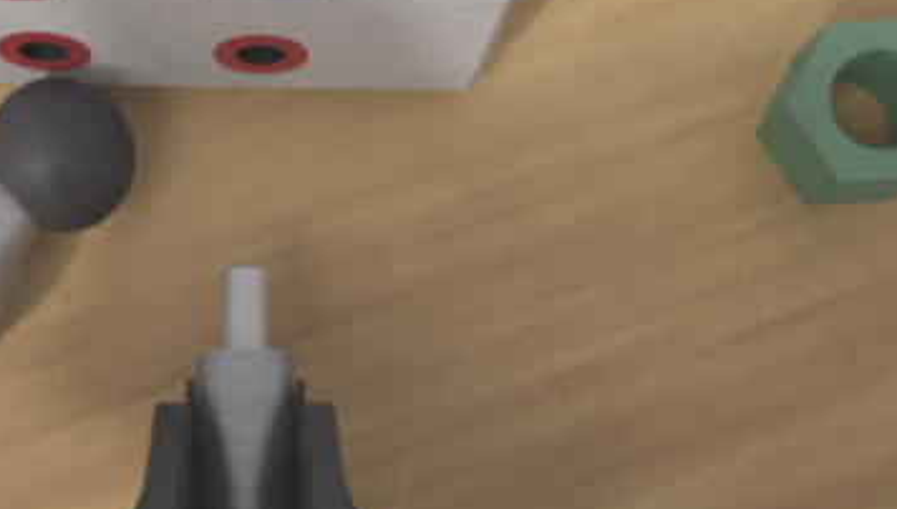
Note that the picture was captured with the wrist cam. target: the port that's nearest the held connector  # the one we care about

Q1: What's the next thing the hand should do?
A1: Swing the held connector's tail end 6 degrees away from the camera, pivoting on its tip. Shift the held connector 1.4 mm right and 0.7 mm away from the camera. Then guide it straight in.
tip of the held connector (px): [245, 268]
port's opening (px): [260, 55]
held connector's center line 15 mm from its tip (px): [245, 395]
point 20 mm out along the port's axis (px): [258, 224]
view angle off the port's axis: 67 degrees
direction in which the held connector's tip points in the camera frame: [0.00, -0.99, 0.15]
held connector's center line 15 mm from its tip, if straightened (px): [243, 398]
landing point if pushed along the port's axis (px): [248, 52]
